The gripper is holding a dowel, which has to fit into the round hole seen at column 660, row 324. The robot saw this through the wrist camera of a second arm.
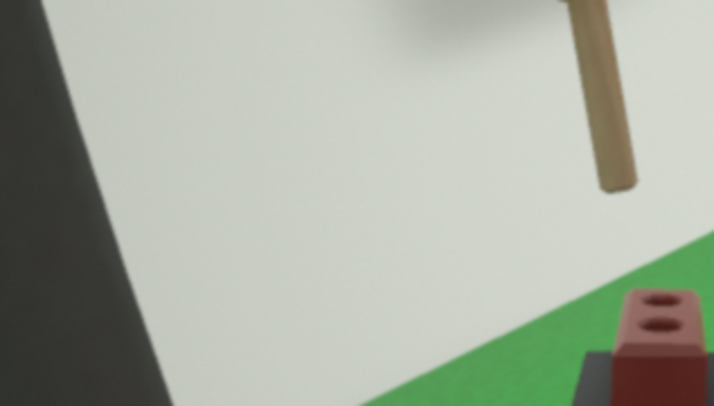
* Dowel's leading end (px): (620, 190)
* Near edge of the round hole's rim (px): (661, 331)
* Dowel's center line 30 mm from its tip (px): (595, 52)
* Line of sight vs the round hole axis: 72 deg
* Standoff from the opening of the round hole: 29.0 mm
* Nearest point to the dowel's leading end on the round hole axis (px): (666, 191)
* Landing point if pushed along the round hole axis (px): (615, 324)
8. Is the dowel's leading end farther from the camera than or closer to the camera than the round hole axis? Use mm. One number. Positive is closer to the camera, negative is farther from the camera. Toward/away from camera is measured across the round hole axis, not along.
0.0
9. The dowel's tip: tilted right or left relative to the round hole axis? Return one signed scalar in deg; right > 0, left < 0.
+12
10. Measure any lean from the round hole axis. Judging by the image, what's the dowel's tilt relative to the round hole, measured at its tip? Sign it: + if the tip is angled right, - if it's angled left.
12°
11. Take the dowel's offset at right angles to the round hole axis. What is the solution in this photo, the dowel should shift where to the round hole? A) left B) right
B
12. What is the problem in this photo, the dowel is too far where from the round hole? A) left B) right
A
